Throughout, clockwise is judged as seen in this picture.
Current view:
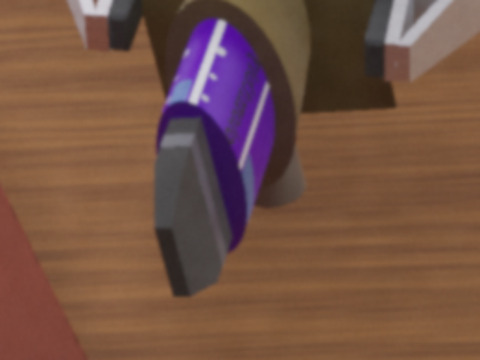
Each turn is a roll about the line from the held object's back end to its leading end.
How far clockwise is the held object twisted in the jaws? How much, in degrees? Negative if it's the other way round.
-11
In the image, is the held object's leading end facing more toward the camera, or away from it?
Toward
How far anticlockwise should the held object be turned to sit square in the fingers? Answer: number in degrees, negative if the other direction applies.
-11
